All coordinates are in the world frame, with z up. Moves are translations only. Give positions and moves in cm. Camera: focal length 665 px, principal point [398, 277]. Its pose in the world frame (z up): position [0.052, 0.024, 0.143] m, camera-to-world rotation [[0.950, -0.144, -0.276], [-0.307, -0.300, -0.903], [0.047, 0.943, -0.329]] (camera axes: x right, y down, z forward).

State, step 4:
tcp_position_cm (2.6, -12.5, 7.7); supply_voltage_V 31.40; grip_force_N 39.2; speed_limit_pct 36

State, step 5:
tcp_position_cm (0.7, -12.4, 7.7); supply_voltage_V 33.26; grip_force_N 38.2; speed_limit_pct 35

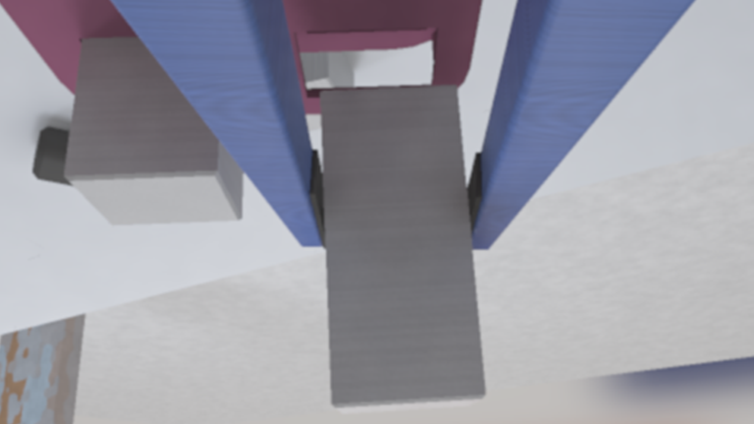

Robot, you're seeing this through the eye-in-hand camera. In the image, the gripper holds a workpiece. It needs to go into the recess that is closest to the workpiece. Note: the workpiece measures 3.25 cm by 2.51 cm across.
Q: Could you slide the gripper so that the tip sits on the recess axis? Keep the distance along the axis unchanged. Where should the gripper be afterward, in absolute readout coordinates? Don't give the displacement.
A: (0.4, -11.7, 7.7)
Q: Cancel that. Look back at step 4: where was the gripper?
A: (2.6, -12.5, 7.7)
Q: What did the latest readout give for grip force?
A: 38.2 N
